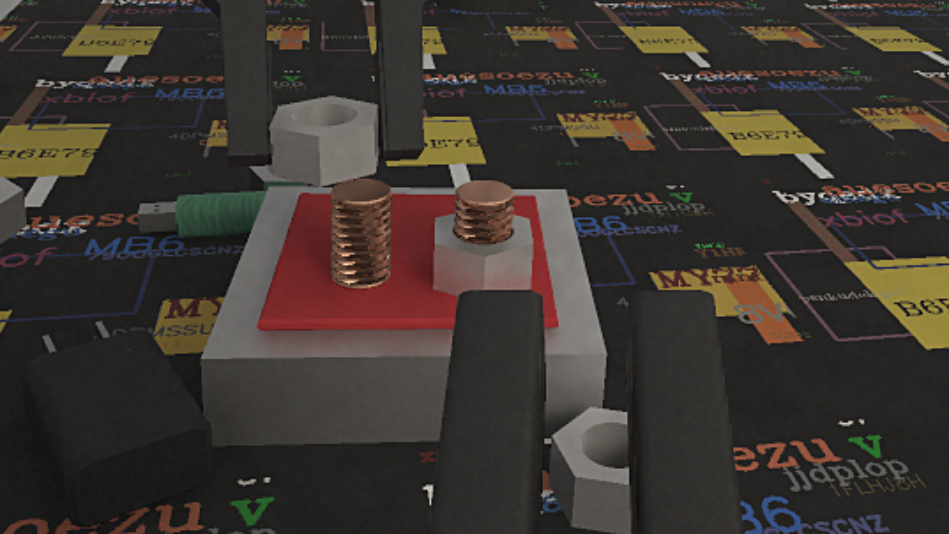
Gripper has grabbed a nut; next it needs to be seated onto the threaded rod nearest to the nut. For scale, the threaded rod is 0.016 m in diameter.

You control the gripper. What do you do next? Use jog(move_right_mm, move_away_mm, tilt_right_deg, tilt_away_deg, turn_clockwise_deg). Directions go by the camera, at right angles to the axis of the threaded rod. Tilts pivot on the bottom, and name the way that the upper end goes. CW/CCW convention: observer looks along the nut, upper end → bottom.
jog(8.5, -6.3, 2, 0, 0)
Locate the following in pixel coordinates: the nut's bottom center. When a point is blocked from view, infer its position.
[327, 163]
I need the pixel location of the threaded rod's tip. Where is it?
[361, 189]
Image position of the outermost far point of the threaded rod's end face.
[361, 178]
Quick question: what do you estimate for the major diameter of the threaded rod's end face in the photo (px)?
57 px
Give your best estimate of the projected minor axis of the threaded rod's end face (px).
23 px
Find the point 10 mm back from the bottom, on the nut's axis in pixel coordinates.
[326, 128]
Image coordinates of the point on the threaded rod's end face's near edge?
[361, 201]
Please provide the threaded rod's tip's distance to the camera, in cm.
28.1 cm
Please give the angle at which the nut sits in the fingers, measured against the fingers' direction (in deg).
35°
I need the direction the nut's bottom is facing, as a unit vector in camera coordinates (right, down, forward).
[-0.03, 0.95, 0.30]
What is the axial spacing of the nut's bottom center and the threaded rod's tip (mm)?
5 mm
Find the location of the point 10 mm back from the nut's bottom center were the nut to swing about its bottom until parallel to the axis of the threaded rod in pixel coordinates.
[327, 128]
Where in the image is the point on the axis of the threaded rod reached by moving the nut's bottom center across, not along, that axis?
[361, 172]
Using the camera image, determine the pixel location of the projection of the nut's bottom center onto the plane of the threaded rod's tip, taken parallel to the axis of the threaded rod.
[327, 181]
